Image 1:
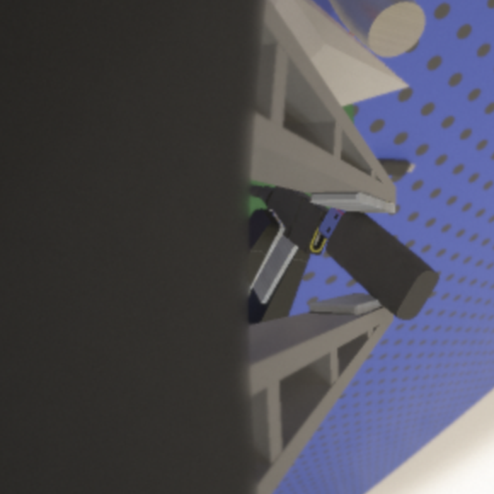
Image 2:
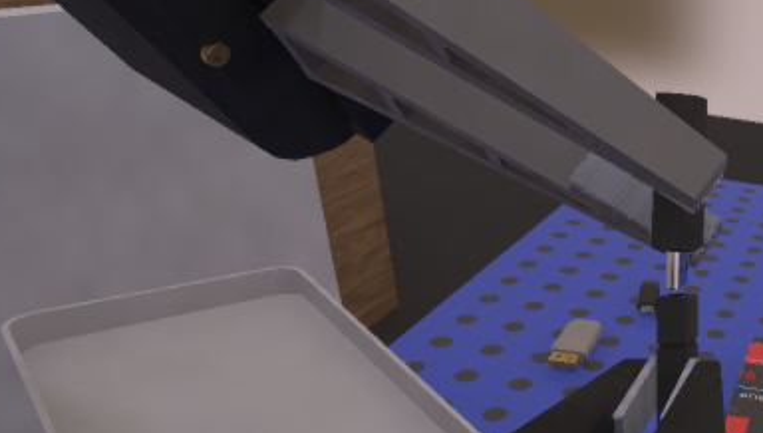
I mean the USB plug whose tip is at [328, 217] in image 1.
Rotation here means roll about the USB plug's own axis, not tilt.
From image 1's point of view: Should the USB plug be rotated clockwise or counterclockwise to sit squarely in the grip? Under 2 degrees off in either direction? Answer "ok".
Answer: Counterclockwise
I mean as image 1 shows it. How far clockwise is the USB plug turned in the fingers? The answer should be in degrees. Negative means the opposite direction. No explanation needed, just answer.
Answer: 12
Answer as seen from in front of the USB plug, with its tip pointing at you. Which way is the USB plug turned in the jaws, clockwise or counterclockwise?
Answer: Counterclockwise
